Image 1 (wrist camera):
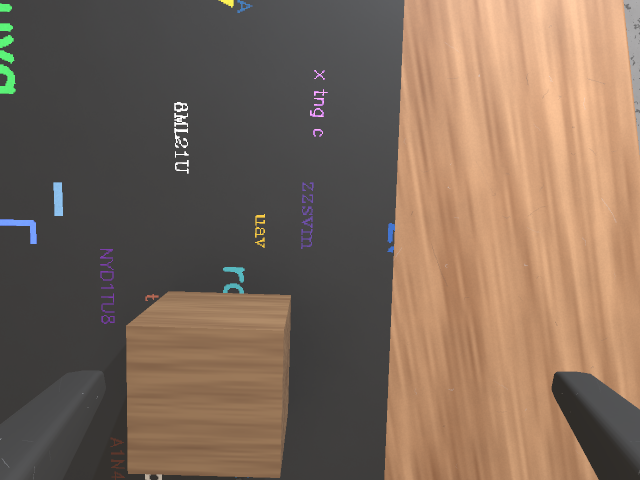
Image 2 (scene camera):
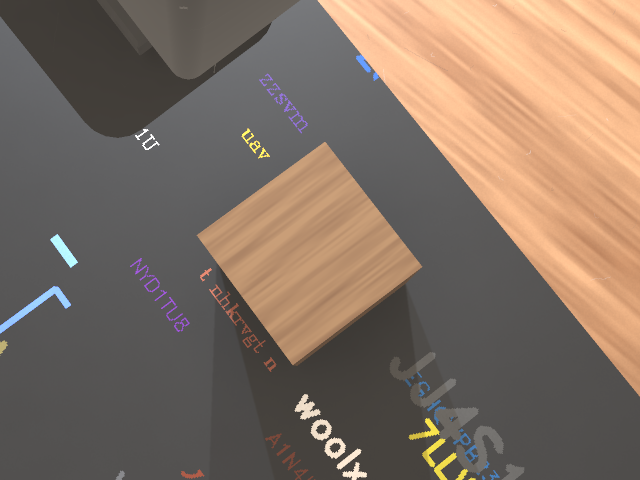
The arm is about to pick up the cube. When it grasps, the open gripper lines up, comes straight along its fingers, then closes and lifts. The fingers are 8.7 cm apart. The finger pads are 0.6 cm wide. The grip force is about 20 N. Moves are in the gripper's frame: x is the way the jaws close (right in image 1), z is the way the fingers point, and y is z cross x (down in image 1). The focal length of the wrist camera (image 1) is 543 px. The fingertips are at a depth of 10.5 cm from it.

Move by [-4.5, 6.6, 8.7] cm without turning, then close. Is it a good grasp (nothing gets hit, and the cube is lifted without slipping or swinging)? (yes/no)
yes
